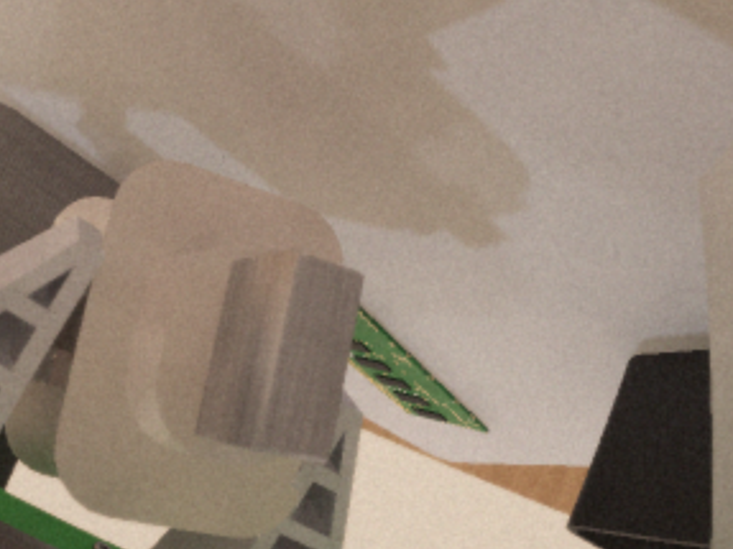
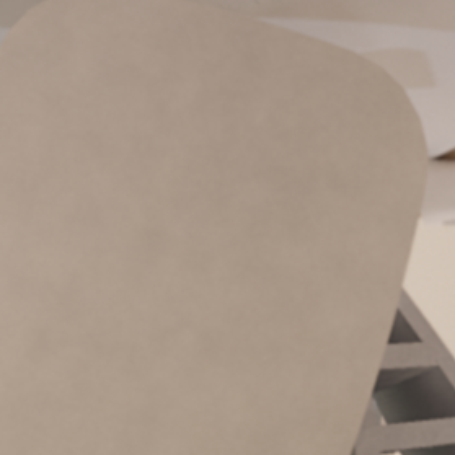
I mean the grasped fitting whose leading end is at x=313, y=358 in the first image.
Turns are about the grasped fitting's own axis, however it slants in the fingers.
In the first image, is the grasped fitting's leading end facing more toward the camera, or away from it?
toward
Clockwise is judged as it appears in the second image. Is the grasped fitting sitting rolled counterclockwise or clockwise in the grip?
clockwise
